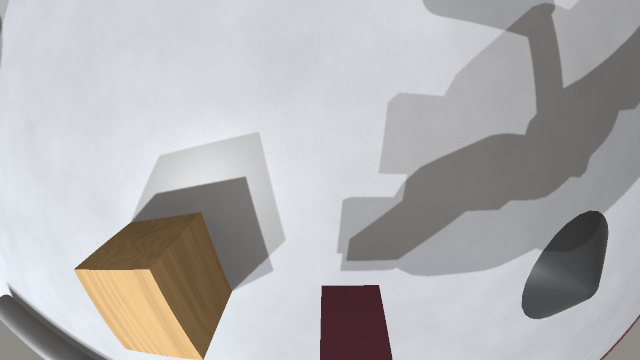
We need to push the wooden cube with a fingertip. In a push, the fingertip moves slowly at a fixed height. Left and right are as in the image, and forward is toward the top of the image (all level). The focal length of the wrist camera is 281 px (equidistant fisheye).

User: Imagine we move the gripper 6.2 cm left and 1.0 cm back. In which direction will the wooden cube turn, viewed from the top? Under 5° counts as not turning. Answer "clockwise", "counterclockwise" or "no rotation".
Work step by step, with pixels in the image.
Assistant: The push goes from (349, 290) to (203, 300).
In the image, it goes mostly left.
The center of mass is at (158, 284). Projected to the push's height, it's at (166, 274).
The push's line passes below the center of mass.
Pushing left, below the center of mass, turns it clockwise.
Answer: clockwise
